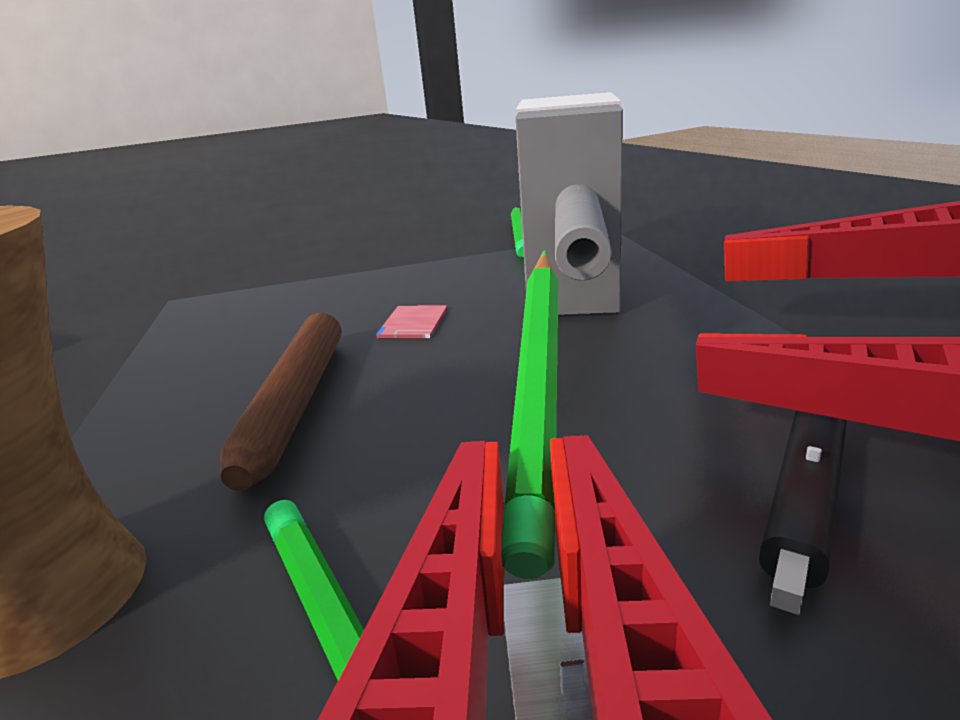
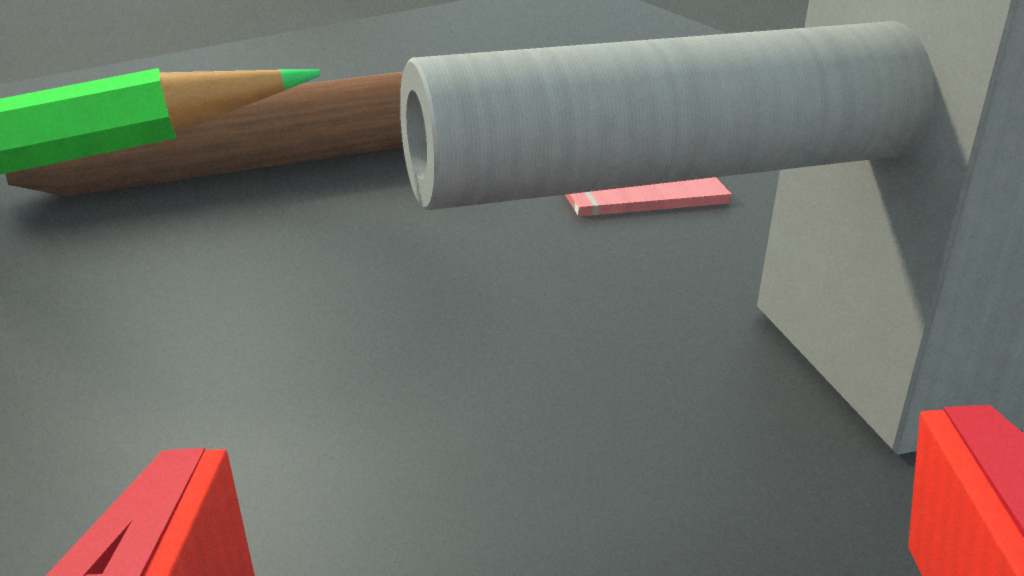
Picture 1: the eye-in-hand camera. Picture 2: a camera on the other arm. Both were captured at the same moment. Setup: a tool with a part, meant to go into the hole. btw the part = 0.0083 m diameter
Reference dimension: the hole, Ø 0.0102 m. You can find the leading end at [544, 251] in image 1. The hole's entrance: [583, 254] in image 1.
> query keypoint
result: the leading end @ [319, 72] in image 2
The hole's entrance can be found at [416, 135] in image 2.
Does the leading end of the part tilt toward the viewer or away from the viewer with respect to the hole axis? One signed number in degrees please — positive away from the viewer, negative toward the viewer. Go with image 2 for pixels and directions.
-3
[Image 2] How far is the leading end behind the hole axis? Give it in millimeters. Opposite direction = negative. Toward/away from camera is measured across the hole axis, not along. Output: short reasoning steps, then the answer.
Image 2: leading end at [319, 72], hole at [416, 135]
Image 1: leading end at [544, 251], hole at [583, 254]
Let g be the gap along the axis, d the offset away from image 2's camera, and s the offset downward in image 2
s ≈ -8.1 mm
In image 2 it looks 10.6 mm out along the axis: 0.98 g + 0.21 d + 0.01 s = 10.6
In image 1 it looks -11.0 mm across the axis (right is positive): -0.96 d + 0.28 s = -11.0
Solving: g = 8.9 mm, d = 9.1 mm
=> 9.1
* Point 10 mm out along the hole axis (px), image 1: [584, 264]
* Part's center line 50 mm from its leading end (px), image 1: [539, 345]
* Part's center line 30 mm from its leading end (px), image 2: [59, 124]
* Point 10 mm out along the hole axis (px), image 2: [329, 143]
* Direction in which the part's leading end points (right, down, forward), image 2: [0.95, -0.23, 0.19]
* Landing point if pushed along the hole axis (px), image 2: [393, 66]
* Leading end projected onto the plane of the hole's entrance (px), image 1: [545, 243]
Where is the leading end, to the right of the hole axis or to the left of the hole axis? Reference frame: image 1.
Left
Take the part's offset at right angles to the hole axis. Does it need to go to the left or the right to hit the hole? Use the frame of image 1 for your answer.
right
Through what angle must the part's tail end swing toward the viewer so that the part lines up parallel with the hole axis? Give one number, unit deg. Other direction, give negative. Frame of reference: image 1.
7
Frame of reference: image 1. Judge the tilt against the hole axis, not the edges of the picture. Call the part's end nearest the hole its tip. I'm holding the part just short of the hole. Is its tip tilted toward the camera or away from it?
Toward the camera.
